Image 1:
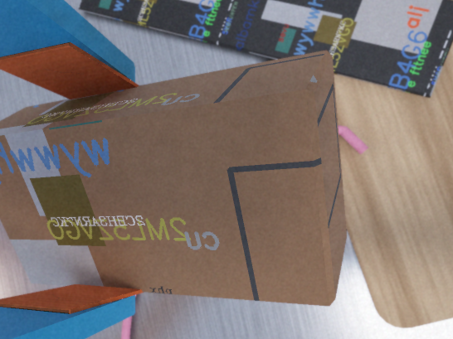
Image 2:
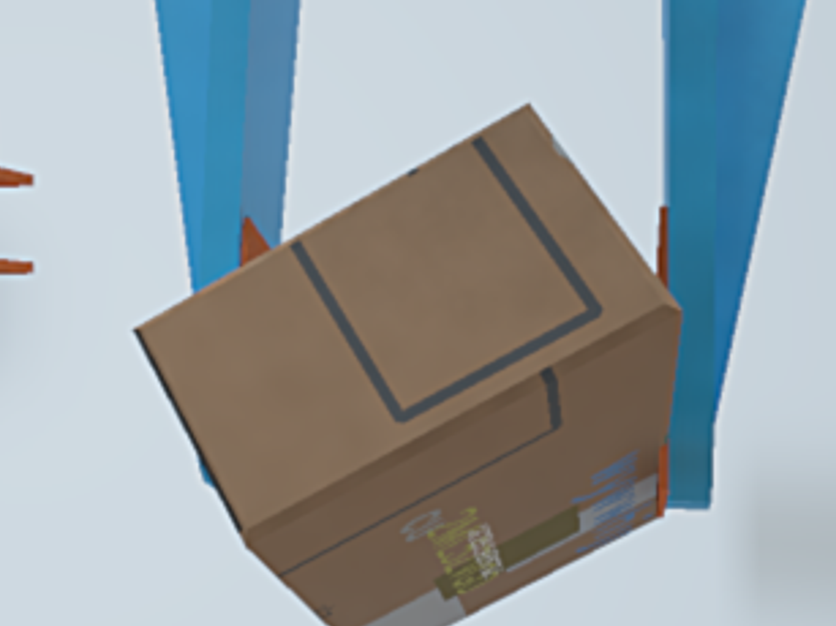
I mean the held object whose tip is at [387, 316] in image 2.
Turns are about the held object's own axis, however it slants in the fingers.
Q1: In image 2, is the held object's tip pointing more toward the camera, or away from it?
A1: toward
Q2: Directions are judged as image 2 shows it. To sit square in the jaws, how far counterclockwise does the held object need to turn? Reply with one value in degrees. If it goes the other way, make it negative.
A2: -32
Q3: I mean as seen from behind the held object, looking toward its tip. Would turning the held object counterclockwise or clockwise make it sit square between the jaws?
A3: counterclockwise
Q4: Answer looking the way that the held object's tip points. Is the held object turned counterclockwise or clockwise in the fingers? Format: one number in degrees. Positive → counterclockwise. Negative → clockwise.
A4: -32
